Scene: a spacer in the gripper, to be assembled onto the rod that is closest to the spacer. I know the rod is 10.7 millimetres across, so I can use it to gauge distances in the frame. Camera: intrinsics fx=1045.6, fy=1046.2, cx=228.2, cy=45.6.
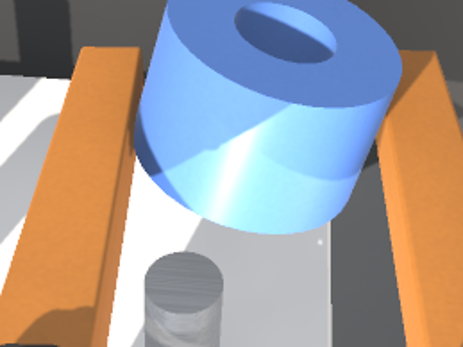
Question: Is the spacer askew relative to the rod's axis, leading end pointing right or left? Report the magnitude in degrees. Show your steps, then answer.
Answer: Leading end at x=242, y=154
20 mm back along its center line: x=283, y=37
If it were straight, that would be at x=250, y=41
The difference has a component of 33.6 px right
At about 7.73 px/mm, that's 33.6 / 7.73 = 4.3 mm
Its tail end leans asin(4.3 / 20) = 12° that way, so its leading end points left
Answer: Left, 12 deg
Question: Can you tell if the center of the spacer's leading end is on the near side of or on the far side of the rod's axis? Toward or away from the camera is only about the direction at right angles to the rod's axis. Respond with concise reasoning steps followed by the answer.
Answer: Leading end at x=242, y=154, rod at x=183, y=281
Gap along the axis ≈ 9.5 mm
Pushed straight on, it lands at x=239, y=202
Its miss has a component of 81.9 px to the far side
Scale that way ≈ 5.42 px/mm
Offset = 81.9 / 5.42 = 15.1 mm
Answer: Far side
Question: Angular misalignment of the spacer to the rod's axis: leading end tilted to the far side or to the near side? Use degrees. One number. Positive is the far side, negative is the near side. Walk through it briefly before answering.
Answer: If it were straight, the spacer would be seen about 47° from end-on
It's seen about 53° from end-on
Its tail end leans 53 - 47 = 6° to the far side, so its leading end points to the near side
Answer: -6
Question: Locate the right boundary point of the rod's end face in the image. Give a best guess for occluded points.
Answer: x=223, y=283
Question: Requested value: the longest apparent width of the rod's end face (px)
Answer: 79 px
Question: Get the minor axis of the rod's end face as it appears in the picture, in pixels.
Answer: 62 px
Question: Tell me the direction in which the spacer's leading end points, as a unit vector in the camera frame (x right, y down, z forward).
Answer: [-0.26, 0.81, 0.52]
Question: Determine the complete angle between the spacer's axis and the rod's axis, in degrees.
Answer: 14 deg
